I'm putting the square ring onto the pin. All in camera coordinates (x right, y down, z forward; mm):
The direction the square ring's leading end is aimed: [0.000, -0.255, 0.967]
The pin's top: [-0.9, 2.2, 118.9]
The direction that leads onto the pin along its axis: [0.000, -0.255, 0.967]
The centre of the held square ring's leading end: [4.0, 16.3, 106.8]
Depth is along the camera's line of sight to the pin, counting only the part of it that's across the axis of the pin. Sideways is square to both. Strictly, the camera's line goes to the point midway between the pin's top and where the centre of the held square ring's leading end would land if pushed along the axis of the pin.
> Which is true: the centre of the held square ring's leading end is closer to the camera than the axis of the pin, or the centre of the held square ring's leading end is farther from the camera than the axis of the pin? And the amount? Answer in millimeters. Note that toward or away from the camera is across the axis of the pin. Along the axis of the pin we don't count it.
10.7 mm farther
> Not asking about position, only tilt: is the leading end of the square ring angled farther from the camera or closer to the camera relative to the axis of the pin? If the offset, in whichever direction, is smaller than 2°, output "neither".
neither
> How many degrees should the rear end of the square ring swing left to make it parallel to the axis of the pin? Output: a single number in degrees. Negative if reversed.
0
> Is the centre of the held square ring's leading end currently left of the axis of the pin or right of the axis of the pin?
Right
